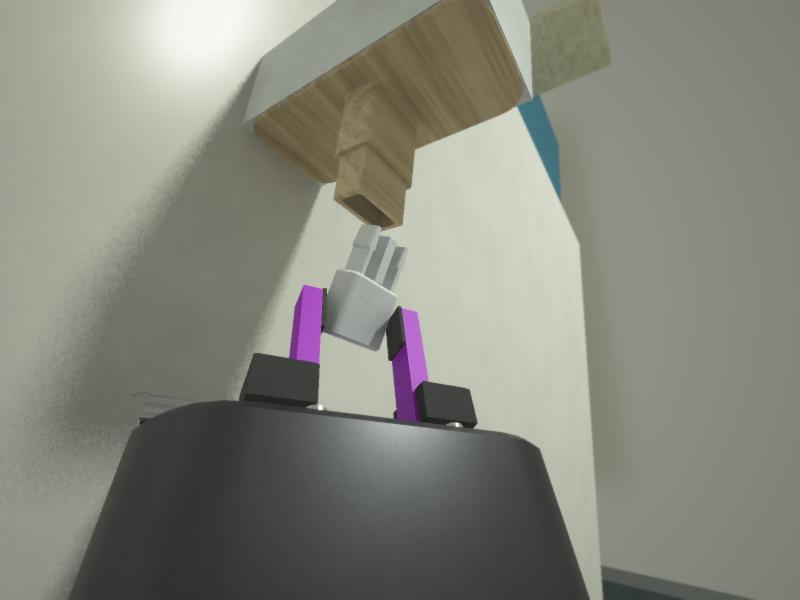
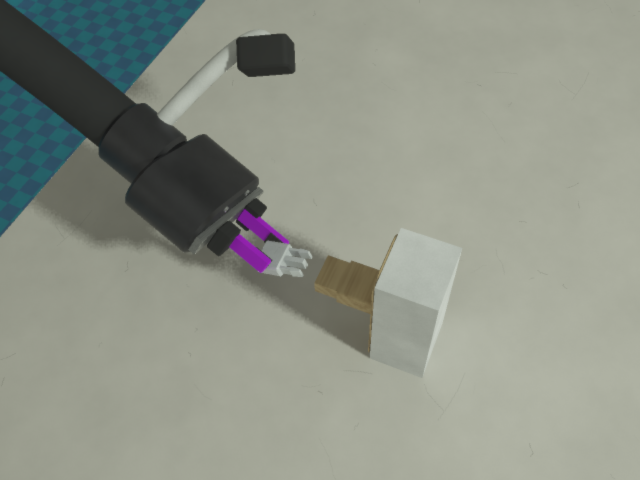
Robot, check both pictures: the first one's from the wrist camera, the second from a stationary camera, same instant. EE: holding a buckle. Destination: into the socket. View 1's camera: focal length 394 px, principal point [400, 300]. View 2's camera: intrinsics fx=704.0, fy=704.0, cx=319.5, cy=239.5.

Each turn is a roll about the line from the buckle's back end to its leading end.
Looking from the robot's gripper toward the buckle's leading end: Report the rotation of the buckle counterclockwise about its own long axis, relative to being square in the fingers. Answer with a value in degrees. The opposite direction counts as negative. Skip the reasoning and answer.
-30
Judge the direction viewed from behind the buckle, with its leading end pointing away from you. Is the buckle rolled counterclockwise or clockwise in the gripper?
Clockwise
